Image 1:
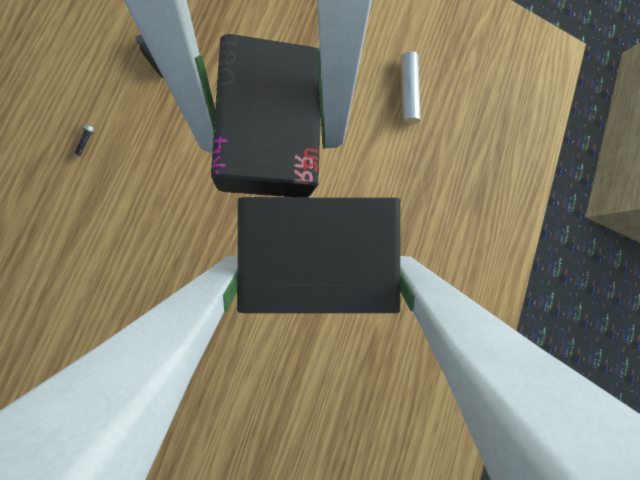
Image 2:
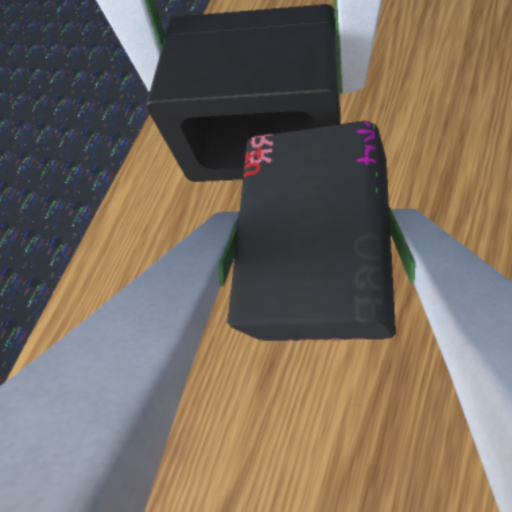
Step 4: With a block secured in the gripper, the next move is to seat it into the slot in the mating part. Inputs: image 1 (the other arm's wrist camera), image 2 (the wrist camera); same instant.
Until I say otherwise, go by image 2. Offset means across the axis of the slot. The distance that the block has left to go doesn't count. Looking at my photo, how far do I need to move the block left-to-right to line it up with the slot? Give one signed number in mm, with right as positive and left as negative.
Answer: -18.7 mm
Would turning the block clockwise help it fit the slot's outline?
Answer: Yes.
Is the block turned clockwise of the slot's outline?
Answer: No.
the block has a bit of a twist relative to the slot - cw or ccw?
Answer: ccw
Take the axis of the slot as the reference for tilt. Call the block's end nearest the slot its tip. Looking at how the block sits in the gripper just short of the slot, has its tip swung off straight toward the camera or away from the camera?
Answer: Its tip has swung 6° toward the camera.
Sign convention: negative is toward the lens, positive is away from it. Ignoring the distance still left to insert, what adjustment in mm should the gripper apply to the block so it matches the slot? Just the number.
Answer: 5.1
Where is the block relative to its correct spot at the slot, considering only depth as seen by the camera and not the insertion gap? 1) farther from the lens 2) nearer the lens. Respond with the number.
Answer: 2
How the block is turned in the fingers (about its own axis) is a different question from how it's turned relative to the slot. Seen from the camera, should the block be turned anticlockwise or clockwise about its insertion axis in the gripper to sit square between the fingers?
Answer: Clockwise
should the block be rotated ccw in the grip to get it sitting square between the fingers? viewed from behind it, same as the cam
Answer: no
